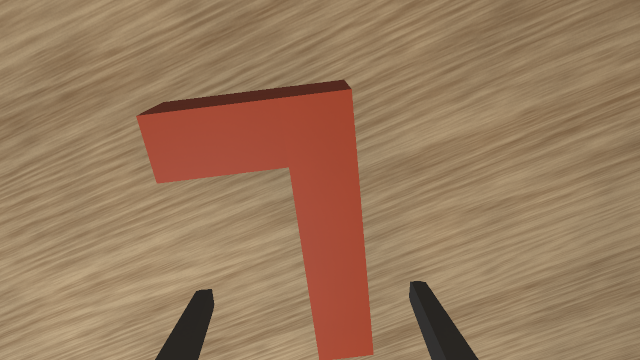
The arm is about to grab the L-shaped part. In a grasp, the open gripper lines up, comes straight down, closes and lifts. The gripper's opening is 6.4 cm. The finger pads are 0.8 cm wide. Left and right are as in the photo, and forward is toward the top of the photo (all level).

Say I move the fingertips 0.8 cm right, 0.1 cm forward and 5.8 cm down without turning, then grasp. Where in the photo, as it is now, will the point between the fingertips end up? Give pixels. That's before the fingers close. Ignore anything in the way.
(326, 209)

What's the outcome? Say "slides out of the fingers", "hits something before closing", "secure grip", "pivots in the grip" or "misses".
secure grip

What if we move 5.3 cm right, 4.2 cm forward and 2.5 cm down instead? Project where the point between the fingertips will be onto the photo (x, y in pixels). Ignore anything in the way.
(459, 145)
